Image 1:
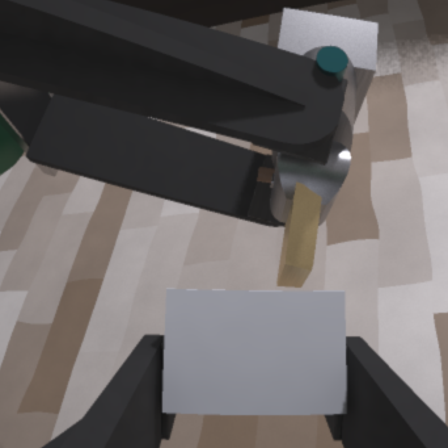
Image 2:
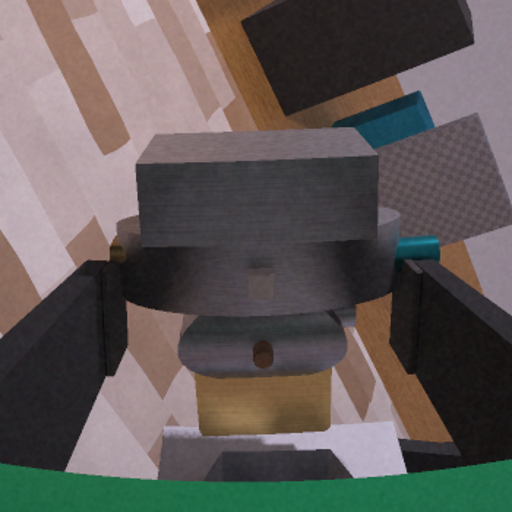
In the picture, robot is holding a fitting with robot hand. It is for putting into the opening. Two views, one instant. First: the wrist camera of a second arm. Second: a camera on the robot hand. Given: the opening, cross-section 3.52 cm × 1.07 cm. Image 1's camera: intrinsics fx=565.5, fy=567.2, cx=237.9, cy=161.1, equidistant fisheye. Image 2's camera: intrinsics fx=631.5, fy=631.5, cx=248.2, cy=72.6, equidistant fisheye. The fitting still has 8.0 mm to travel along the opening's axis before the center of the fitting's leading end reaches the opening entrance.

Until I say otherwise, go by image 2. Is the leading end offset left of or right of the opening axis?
Left
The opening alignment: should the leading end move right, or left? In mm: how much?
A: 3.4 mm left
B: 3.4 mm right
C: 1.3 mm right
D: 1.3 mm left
B
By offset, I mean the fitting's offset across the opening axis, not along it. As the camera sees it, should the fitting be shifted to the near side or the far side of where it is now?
the near side
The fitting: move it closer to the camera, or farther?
Closer
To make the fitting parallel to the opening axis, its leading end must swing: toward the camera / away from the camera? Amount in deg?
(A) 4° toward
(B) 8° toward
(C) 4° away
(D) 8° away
D
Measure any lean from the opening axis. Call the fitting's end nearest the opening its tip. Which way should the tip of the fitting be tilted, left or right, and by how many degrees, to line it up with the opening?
Left, 3 degrees
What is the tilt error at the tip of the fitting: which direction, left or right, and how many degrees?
Right, 3°
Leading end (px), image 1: [293, 278]
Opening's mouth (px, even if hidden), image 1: [268, 307]
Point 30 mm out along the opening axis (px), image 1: [268, 192]
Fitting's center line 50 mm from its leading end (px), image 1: [315, 108]
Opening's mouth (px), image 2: [277, 467]
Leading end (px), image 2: [264, 425]
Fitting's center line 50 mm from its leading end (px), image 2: [258, 229]
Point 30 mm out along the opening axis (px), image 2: [282, 376]
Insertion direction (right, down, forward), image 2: [-0.01, 0.97, 0.25]
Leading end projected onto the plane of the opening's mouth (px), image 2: [263, 447]
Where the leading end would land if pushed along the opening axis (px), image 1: [293, 308]
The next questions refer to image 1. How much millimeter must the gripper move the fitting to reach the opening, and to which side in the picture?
6.3 mm to the left
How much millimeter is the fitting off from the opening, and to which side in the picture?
6.3 mm to the right
